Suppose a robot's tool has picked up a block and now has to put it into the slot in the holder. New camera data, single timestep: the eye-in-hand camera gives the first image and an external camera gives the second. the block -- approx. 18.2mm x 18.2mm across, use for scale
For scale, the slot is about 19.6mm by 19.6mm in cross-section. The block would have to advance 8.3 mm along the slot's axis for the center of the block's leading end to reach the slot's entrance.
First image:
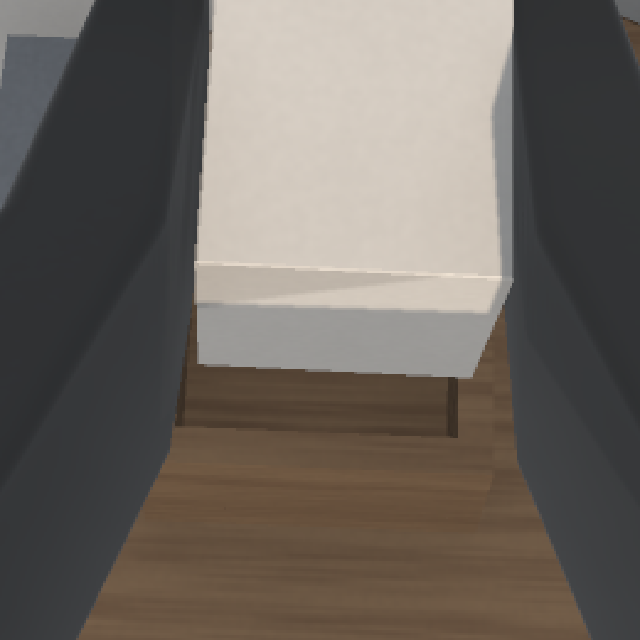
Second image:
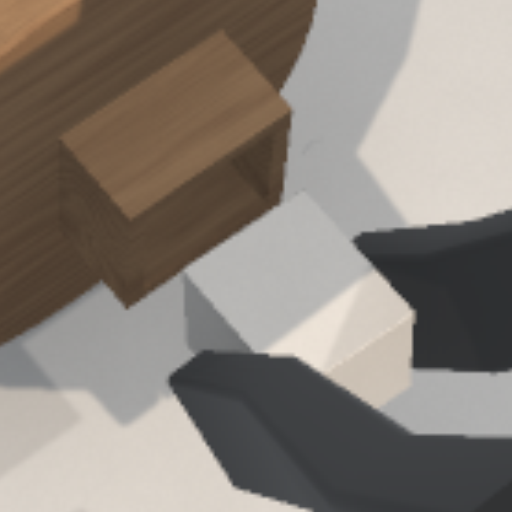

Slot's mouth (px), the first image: [321, 300]
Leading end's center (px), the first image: [340, 242]
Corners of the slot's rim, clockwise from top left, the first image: [194, 172], [458, 183], [457, 437], [174, 426]
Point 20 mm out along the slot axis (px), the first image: [329, 177]
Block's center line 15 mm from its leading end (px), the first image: [353, 163]
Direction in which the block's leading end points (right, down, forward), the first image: [-0.07, 0.41, 0.91]
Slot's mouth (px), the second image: [208, 210]
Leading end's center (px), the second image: [243, 267]
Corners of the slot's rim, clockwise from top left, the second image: [146, 218], [275, 130], [266, 204], [143, 289]
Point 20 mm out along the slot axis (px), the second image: [311, 329]
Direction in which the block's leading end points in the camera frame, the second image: [-0.61, -0.66, 0.43]
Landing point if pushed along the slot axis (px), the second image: [201, 218]
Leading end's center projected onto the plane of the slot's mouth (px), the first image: [336, 290]
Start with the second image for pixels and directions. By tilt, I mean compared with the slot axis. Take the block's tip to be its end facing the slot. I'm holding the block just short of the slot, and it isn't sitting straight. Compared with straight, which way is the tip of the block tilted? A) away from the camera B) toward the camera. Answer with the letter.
A
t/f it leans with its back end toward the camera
true
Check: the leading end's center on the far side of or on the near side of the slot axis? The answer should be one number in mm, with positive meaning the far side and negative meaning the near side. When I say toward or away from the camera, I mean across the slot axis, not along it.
0.5
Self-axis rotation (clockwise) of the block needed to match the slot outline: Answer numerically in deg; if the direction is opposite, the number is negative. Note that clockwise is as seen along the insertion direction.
0
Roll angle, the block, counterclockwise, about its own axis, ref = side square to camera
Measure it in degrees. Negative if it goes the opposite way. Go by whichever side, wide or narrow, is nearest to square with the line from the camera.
-19
